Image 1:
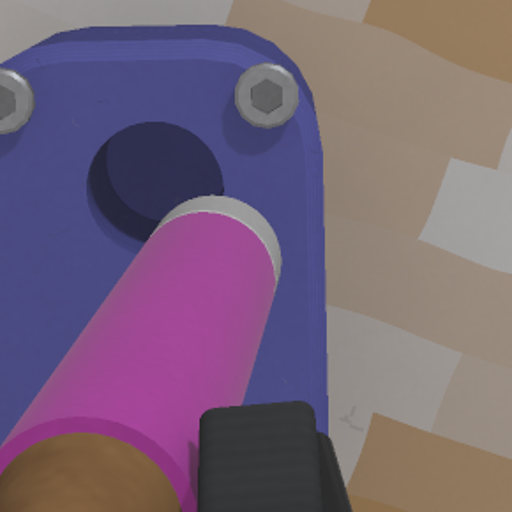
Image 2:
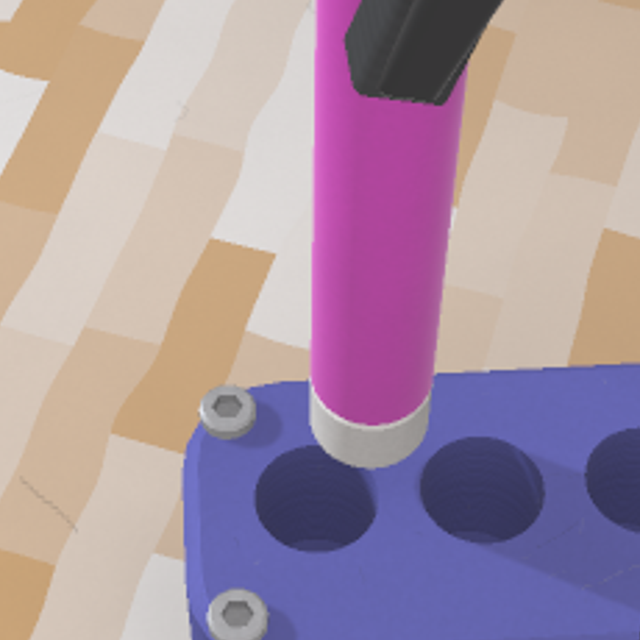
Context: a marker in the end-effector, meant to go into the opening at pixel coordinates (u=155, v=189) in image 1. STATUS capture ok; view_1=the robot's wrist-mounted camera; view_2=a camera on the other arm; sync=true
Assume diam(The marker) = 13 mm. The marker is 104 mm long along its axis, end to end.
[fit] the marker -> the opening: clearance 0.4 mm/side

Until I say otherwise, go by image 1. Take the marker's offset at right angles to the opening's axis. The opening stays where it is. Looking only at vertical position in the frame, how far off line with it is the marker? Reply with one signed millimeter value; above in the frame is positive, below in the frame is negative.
-6.0 mm
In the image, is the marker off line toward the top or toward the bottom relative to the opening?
Toward the bottom
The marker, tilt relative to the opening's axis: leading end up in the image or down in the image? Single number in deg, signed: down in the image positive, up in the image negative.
0
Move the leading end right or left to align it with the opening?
Left
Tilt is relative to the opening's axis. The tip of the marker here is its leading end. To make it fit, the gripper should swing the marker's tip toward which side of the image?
Left
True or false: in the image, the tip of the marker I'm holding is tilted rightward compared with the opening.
True
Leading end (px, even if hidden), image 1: (215, 259)
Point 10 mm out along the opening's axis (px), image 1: (148, 205)
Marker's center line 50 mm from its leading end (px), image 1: (148, 397)
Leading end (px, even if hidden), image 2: (368, 420)
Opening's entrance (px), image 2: (316, 497)
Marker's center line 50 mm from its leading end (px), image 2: (386, 144)
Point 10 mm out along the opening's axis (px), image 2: (316, 449)
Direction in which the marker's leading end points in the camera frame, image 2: [0.01, 0.56, 0.83]
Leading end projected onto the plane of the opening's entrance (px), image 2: (367, 448)
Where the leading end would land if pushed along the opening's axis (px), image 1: (217, 248)
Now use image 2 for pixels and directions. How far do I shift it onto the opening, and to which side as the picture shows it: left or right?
5.6 mm to the left
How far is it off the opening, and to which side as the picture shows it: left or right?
5.6 mm to the right
